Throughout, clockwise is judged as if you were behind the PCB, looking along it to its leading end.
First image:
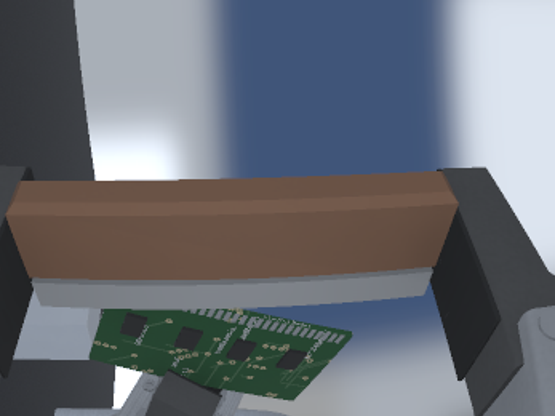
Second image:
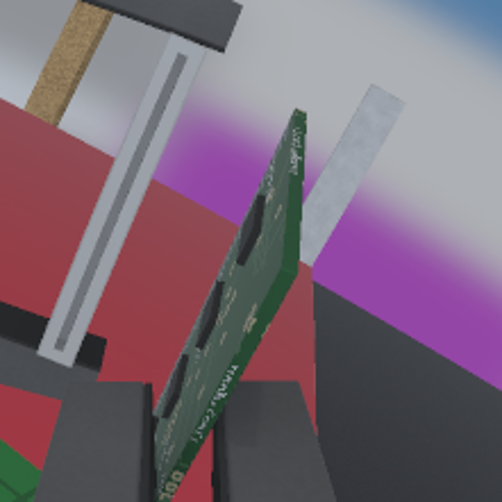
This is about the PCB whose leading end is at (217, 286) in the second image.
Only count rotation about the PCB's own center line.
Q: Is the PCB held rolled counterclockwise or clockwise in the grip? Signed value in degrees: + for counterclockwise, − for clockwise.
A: -19
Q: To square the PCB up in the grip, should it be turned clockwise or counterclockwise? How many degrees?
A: 19° counterclockwise
